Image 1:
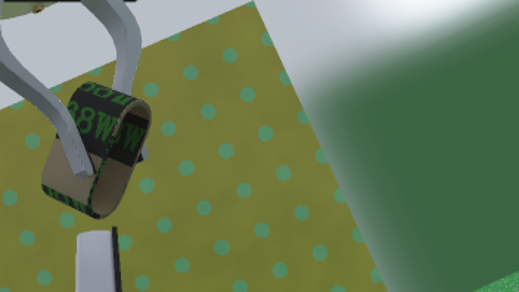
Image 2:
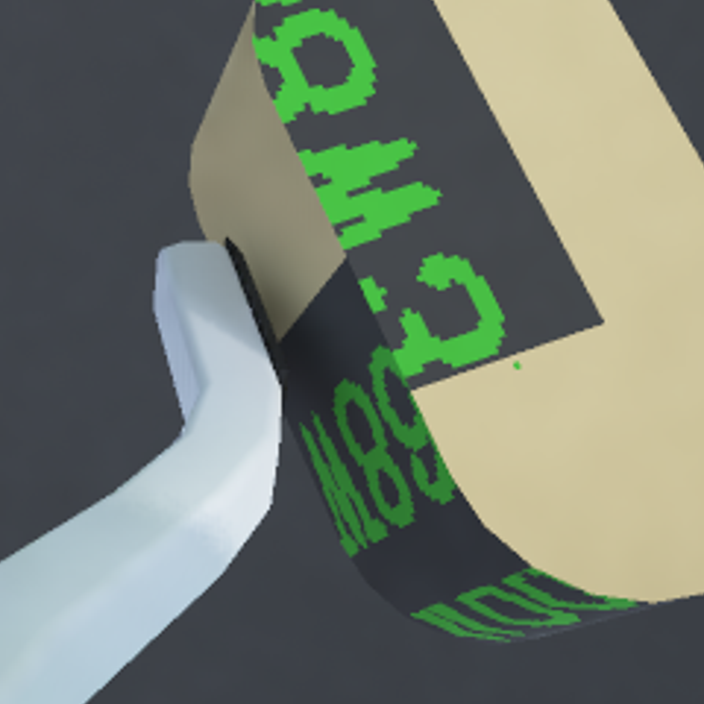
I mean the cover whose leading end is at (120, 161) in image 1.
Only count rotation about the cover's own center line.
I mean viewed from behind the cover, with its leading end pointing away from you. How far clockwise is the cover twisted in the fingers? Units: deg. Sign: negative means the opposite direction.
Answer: -19.1

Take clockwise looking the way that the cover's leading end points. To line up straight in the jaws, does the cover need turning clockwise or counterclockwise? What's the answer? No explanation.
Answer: Clockwise
